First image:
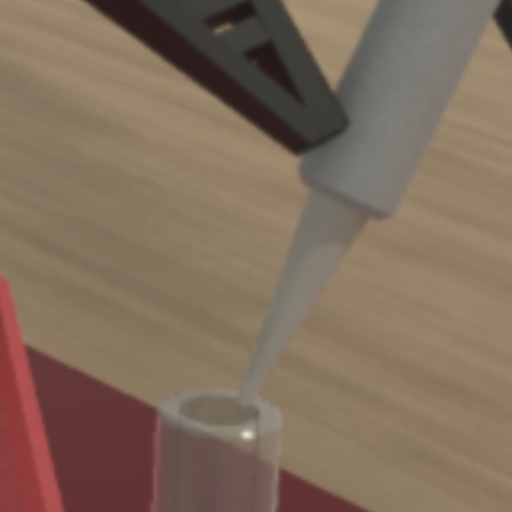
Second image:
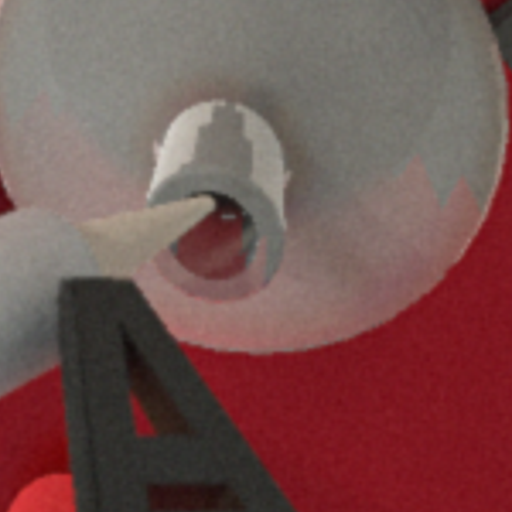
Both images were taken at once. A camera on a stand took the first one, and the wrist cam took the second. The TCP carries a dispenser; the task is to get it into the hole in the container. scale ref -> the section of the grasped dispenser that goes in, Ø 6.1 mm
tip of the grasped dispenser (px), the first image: (241, 404)
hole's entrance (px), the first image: (219, 410)
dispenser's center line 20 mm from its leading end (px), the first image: (338, 206)
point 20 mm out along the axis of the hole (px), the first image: (230, 204)
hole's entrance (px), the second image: (211, 235)
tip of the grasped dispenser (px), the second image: (207, 203)
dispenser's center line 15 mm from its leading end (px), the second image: (100, 254)
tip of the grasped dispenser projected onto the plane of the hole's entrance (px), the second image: (208, 195)
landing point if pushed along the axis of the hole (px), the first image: (240, 423)
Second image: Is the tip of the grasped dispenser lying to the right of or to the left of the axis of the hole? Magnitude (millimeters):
0.7 mm left
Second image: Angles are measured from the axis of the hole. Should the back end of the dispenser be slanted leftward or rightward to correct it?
It should be slanted rightward.
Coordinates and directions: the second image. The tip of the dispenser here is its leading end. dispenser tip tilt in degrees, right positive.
27
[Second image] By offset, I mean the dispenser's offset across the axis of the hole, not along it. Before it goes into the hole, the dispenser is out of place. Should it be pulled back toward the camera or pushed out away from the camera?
Pushed out
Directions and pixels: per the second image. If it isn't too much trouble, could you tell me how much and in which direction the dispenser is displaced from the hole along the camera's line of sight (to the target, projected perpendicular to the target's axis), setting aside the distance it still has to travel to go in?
3.3 mm toward the camera
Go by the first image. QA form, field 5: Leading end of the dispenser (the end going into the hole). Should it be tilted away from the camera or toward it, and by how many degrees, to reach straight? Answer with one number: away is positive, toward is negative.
15°
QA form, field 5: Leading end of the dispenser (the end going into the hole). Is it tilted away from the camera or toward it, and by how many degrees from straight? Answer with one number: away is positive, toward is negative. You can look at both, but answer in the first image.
-15°
